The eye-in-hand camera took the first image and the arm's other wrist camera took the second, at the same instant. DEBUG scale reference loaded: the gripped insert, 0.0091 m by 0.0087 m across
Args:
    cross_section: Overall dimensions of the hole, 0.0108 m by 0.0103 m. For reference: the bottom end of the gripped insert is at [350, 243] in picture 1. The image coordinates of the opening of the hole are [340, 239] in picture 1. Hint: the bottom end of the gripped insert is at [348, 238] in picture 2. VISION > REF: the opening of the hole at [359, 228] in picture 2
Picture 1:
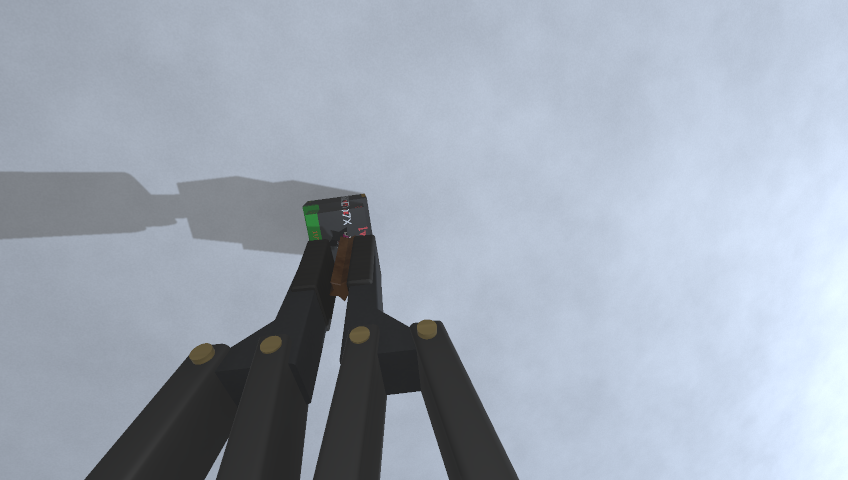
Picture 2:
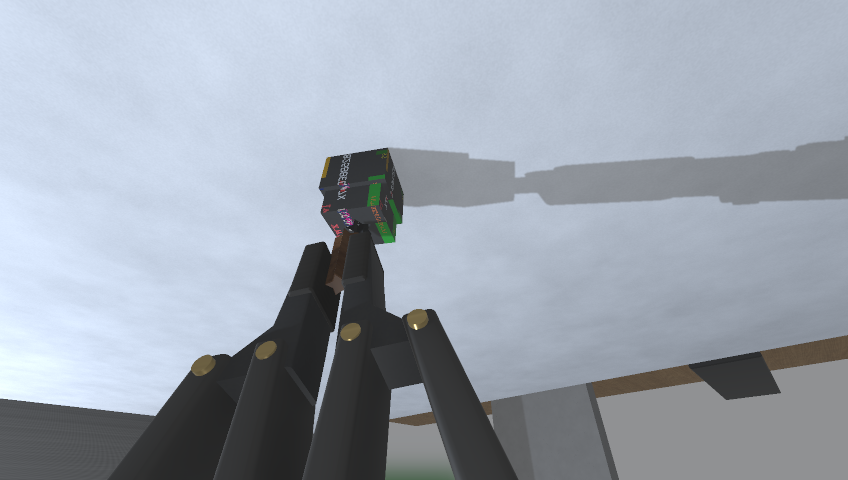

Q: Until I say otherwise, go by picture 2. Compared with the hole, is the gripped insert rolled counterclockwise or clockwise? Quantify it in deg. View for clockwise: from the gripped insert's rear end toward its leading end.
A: 0°
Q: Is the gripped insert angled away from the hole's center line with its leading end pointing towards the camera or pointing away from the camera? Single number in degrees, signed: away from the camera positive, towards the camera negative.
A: 21
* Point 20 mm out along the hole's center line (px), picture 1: [338, 253]
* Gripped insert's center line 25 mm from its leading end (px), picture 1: [342, 287]
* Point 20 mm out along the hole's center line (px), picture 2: [353, 272]
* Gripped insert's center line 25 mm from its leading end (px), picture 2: [340, 281]
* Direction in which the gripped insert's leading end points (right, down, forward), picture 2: [-0.09, -0.55, 0.83]
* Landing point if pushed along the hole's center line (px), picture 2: [350, 227]
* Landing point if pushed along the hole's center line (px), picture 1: [349, 240]
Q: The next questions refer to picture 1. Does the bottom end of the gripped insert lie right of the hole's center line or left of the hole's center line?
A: Right
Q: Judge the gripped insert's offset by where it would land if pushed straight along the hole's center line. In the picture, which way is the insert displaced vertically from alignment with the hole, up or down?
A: Down
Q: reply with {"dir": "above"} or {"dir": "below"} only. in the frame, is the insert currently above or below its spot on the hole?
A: {"dir": "below"}
